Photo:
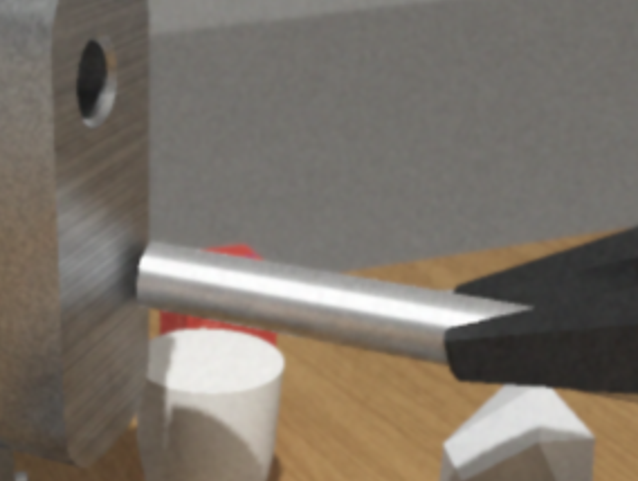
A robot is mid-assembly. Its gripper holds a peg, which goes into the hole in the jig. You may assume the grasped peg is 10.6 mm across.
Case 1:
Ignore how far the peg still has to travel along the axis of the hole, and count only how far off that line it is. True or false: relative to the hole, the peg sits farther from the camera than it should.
True
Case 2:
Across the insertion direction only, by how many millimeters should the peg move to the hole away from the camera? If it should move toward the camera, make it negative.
-23.9 mm
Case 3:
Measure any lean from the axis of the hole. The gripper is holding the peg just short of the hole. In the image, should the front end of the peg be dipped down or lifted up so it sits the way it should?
down
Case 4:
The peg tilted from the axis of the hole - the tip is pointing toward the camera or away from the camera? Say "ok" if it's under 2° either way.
toward
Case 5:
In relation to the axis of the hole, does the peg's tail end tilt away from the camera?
yes
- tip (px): (146, 274)
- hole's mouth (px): (97, 80)
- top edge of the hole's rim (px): (102, 40)
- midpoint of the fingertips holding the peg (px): (450, 332)
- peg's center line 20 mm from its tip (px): (272, 297)
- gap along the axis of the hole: 1.1 mm
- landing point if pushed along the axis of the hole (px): (139, 273)
